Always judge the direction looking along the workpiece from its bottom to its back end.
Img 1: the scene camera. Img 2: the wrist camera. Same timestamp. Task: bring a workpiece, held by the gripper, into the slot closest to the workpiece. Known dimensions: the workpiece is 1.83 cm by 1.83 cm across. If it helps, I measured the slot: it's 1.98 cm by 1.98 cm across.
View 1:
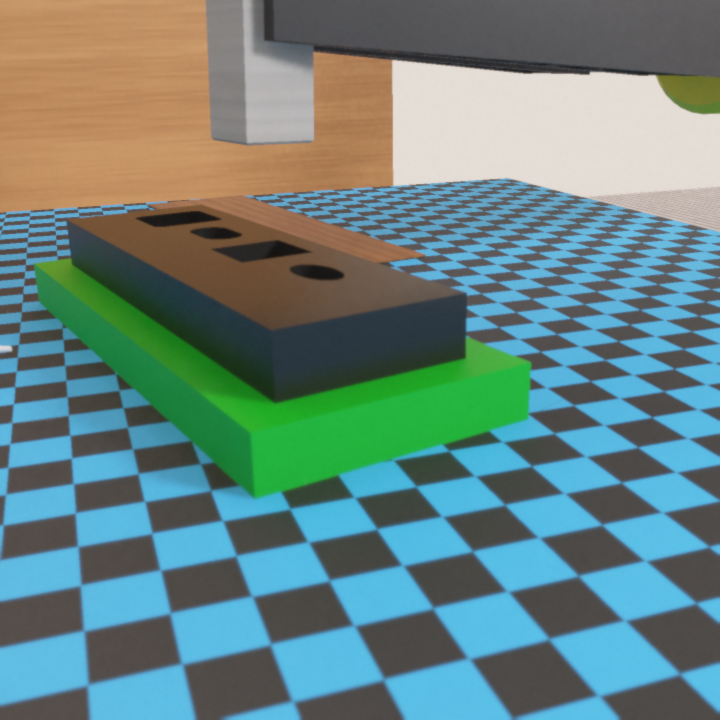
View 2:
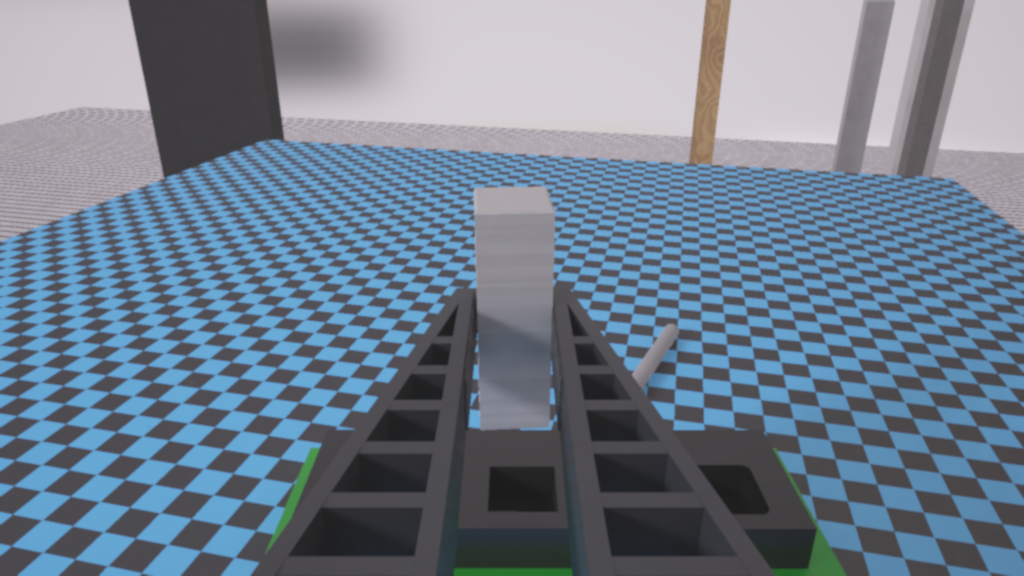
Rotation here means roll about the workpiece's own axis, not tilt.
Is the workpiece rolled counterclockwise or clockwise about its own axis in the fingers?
clockwise
